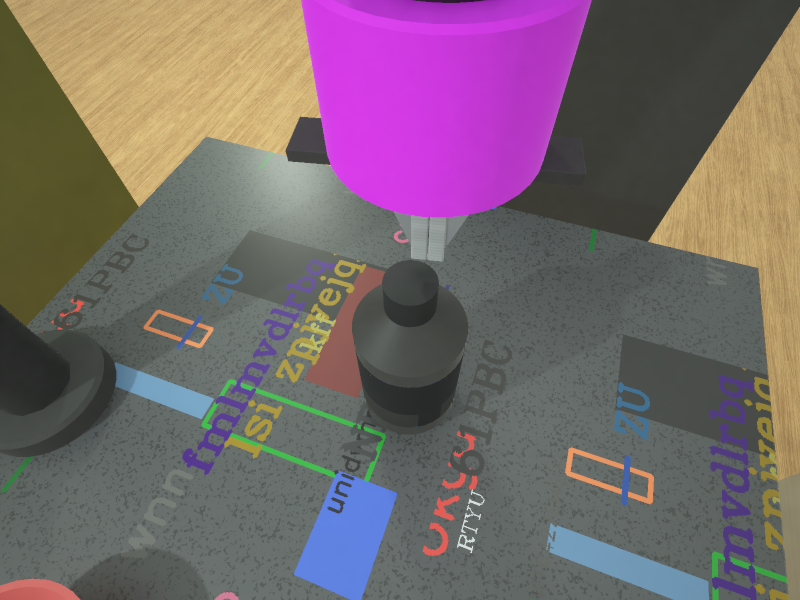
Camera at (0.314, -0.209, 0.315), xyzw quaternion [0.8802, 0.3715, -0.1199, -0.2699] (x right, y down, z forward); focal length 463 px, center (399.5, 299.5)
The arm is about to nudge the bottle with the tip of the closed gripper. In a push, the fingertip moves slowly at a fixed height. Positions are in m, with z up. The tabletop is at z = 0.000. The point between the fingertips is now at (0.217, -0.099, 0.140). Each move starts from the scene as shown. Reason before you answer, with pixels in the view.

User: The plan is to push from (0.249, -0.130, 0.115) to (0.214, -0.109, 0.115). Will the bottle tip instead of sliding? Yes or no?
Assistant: Center of mass: (409, 355)
Path: (427, 359) to (407, 291)
The push is 0.115 m up, and the edge of the base is 0.033 m past the center of mass.
Tipping takes table friction over about 0.3, and most tables have more.
Answer: Yes

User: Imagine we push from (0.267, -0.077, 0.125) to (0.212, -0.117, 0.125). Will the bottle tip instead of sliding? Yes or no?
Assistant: Center of mass: (409, 355)
Path: (529, 306) to (393, 288)
The push is 0.125 m up, and the edge of the base is 0.033 m past the center of mass.
Tipping takes table friction over about 0.3, and most tables have more.
Answer: Yes
